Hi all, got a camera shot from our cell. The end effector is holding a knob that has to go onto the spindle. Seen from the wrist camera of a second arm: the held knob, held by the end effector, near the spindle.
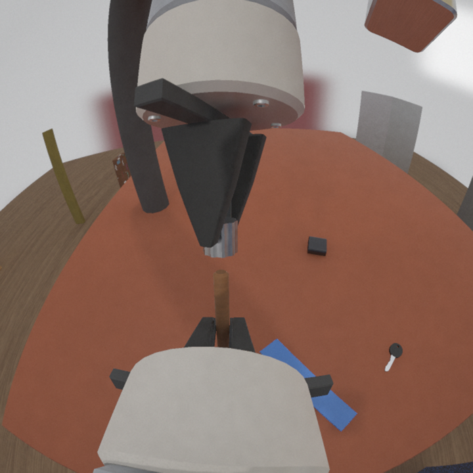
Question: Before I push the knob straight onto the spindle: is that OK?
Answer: Yes. It's lined up and straight, so guide it straight on.
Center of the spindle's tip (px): (220, 271)
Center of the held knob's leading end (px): (220, 251)
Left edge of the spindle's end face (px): (215, 271)
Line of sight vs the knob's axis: 69.8°
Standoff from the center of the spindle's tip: 10 mm
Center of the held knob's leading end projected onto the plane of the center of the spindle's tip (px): (220, 271)
